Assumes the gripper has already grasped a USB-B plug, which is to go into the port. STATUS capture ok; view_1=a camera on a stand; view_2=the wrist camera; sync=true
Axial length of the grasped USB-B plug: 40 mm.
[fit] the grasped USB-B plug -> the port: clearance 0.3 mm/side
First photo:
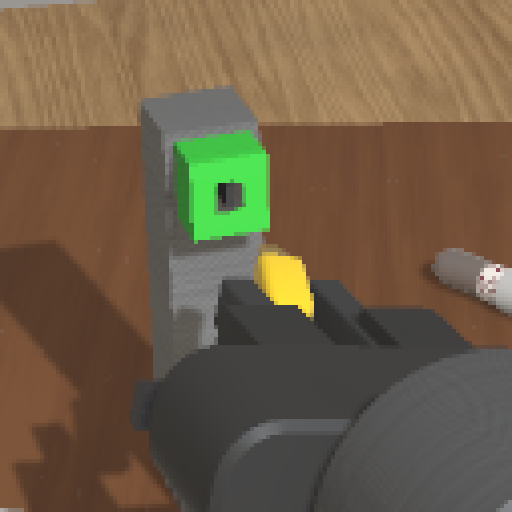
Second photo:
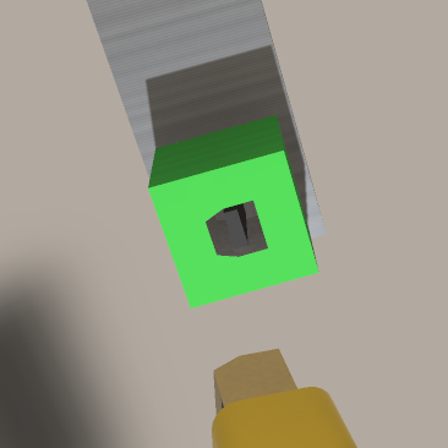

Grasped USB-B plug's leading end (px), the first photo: [270, 260]
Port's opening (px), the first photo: [230, 197]
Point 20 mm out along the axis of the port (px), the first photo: [252, 227]
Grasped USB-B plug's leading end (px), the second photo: [247, 385]
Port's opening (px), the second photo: [236, 231]
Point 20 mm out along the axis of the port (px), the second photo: [239, 303]
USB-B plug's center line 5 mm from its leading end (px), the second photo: [257, 413]
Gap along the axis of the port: 37.9 mm
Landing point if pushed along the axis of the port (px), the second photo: [238, 225]
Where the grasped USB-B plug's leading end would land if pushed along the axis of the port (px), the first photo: [227, 200]
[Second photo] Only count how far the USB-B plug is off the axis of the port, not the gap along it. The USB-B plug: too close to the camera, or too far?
Too close
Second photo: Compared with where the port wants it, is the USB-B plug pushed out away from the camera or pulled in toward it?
Pulled in
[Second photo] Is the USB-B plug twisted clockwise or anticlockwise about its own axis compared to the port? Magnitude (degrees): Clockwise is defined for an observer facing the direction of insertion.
Clockwise, 13 degrees
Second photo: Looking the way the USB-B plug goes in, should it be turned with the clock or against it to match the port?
Against it
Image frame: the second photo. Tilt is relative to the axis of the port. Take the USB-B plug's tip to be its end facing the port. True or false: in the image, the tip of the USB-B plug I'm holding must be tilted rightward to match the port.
True
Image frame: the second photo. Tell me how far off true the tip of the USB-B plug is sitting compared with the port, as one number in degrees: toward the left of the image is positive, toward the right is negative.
10°
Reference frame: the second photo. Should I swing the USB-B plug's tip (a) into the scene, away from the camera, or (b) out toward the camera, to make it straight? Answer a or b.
b
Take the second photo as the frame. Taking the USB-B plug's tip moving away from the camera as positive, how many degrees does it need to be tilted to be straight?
-3°
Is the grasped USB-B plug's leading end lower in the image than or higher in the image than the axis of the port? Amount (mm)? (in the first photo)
Lower, 1.0 mm
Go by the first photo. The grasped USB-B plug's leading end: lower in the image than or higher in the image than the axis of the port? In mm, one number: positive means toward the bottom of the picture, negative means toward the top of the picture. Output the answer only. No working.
1.0
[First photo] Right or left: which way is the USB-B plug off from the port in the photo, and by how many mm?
Left, 0.6 mm
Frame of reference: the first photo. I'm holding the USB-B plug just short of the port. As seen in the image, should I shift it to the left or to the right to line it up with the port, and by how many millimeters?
To the right, 0.6 mm
